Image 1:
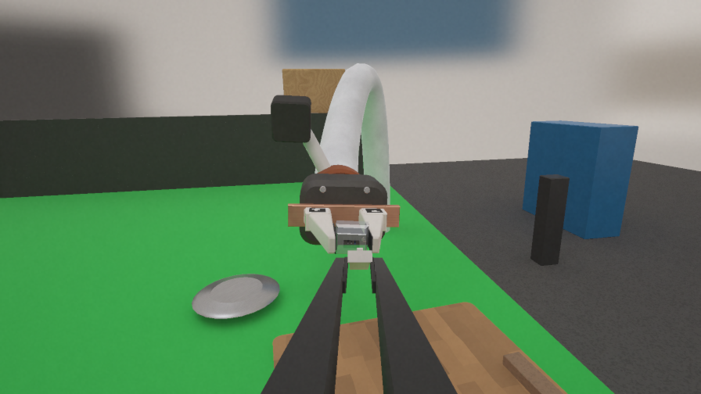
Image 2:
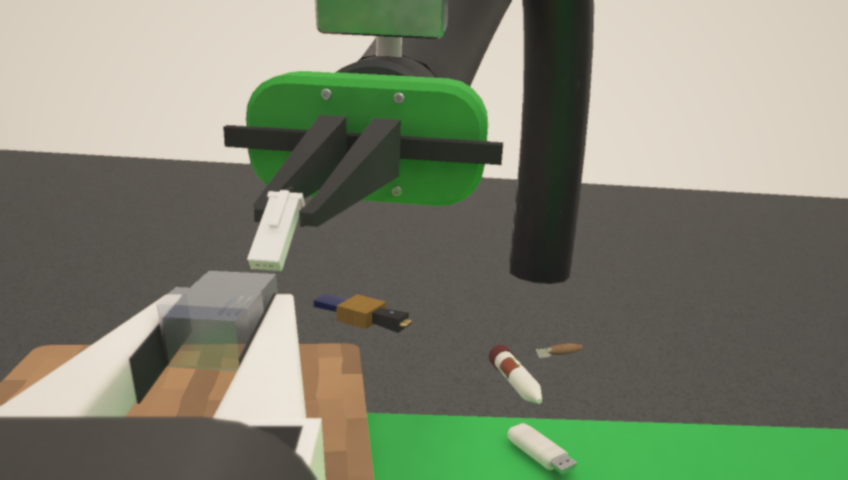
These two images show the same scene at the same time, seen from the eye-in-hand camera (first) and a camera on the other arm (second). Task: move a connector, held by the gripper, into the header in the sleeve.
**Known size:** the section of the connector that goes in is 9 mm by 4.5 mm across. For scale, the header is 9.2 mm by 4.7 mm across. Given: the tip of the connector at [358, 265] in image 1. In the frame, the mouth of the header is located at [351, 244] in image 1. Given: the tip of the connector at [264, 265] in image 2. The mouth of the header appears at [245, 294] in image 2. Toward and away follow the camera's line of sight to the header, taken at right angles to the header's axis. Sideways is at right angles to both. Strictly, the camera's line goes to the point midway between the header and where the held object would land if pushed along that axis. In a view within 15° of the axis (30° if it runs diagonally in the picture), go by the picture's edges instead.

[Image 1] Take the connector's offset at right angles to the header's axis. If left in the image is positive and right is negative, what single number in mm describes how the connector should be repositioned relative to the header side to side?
+4.3 mm
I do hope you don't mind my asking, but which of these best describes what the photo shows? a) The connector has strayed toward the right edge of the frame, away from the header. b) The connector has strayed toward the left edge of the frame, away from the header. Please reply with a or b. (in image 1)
a
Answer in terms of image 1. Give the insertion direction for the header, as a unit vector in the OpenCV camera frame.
[0.00, -0.18, 0.98]
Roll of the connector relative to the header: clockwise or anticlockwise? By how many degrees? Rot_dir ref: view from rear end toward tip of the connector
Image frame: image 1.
2° anticlockwise
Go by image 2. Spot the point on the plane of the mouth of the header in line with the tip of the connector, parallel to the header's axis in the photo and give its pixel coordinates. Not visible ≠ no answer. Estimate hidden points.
[229, 302]
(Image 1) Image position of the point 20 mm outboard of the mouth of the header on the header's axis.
[350, 257]
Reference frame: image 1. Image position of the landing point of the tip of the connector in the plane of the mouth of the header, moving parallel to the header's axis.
[358, 248]
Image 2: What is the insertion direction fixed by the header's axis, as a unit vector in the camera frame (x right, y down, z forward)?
[-0.12, 0.34, -0.93]
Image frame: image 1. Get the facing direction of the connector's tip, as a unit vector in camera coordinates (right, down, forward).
[-0.02, 0.34, 0.94]
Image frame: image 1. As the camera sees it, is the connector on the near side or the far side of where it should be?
the far side
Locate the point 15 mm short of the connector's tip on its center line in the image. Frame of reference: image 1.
[359, 260]
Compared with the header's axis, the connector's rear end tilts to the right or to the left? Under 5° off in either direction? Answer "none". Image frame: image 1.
none
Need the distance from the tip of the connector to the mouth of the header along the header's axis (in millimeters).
24.2
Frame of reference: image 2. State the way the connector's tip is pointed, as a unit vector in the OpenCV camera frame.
[-0.11, 0.76, -0.64]
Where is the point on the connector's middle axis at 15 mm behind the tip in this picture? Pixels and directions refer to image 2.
[277, 225]
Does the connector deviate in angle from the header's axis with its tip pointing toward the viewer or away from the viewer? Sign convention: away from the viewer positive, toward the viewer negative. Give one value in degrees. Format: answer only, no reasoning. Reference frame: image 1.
30
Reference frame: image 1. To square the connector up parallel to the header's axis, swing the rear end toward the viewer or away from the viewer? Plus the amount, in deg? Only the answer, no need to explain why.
30° away
